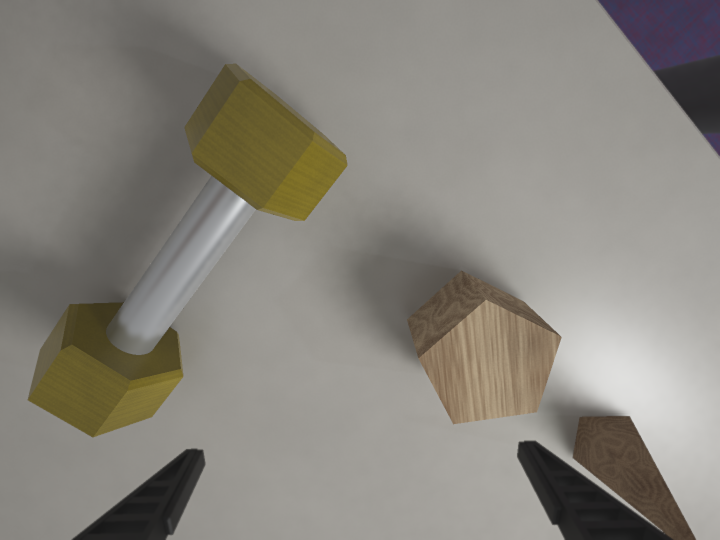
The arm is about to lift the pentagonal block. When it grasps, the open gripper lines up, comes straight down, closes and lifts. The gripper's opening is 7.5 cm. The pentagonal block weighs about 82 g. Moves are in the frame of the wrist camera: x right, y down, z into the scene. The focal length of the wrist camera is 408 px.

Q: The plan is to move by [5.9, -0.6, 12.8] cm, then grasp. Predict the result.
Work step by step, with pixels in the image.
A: Open fingertips: [400, 339] and [535, 336]
Their height above the table: 1.3 cm
Way in: clear.
The fingers overlap it by 3.2 cm from their tips.
Width at the pads: 6.2 cm
Once gripped, the pads press on it about 20° from head-on.
Weight: about 82 g
Center of mass: [477, 346], 0.2 cm horizontally from the middle of where it's gripped
The pads can hold that.
Answer: It's held firmly, and lifts cleanly.
